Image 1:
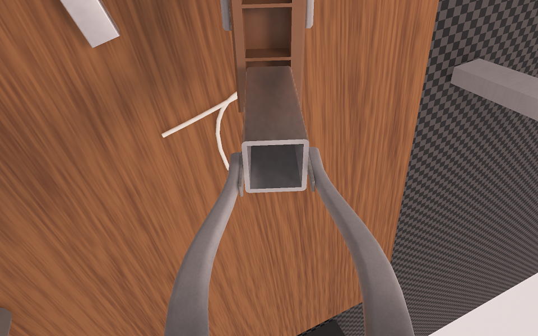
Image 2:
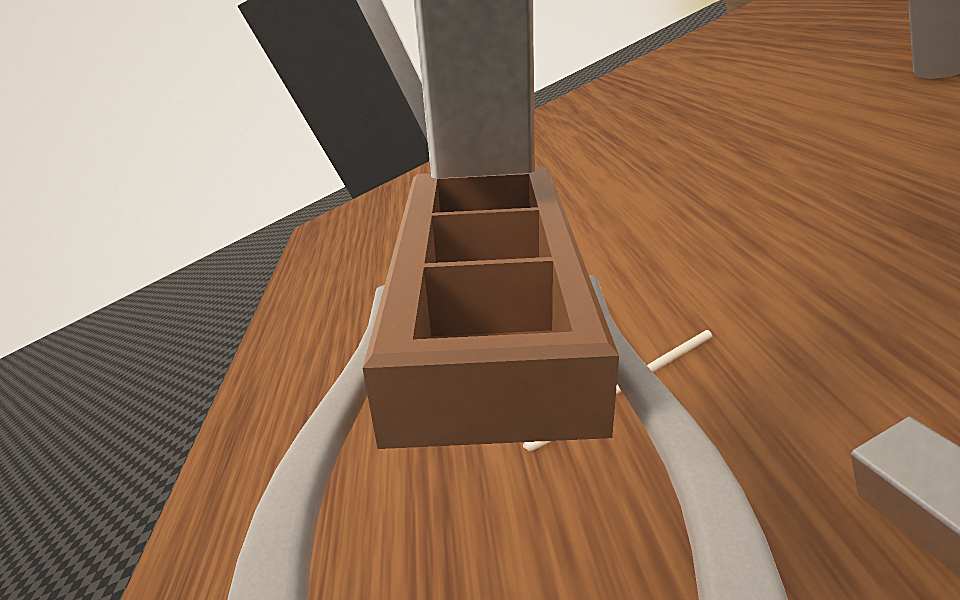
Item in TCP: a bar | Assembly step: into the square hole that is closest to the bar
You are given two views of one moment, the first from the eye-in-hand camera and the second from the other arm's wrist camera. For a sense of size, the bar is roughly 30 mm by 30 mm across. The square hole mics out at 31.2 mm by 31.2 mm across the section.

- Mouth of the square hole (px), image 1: [268, 82]
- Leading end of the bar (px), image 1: [269, 87]
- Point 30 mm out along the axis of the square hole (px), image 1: [269, 100]
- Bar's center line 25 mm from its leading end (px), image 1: [270, 104]
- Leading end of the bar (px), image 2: [482, 160]
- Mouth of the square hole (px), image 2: [484, 192]
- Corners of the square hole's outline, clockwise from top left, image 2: [437, 178], [529, 174], [538, 207], [432, 212]
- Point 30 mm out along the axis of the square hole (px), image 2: [479, 93]
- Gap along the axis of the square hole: 10 mm
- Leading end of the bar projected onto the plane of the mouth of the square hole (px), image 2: [483, 192]
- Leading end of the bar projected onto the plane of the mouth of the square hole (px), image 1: [268, 82]

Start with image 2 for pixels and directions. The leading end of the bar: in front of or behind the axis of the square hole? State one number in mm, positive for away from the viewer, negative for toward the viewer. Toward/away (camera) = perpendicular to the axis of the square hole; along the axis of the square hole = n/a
0

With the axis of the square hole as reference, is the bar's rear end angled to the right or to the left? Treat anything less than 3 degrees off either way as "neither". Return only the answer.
neither

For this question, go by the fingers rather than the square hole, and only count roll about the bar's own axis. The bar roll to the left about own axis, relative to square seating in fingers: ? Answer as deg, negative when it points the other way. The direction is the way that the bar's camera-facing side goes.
+3

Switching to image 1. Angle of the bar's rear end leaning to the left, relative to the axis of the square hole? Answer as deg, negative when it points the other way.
0
